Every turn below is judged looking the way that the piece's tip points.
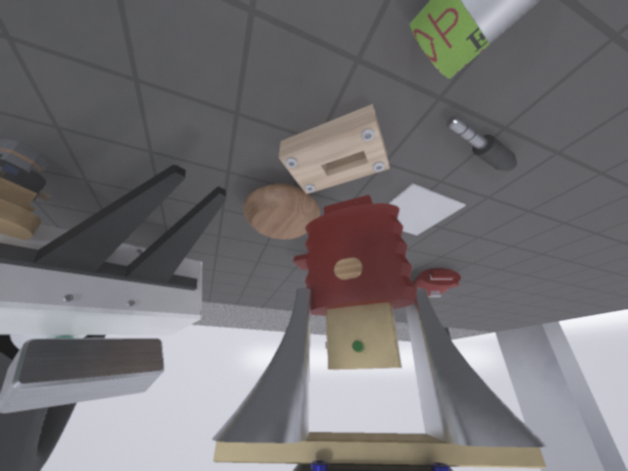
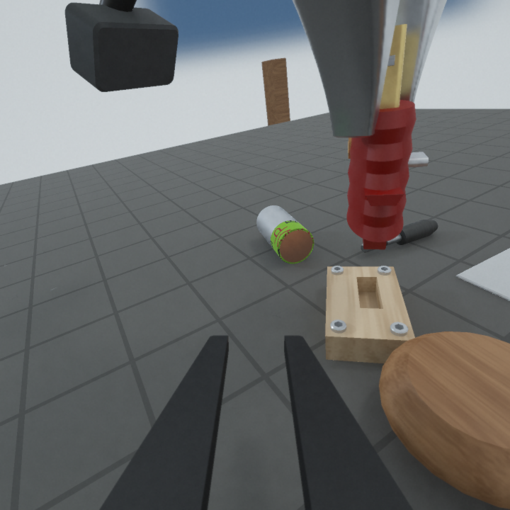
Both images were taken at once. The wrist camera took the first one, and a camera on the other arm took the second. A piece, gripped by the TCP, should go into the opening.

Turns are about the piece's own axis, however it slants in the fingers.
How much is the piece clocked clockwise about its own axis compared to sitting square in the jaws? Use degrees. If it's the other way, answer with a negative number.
-22

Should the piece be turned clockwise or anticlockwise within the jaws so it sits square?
clockwise

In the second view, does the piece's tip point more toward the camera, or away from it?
away
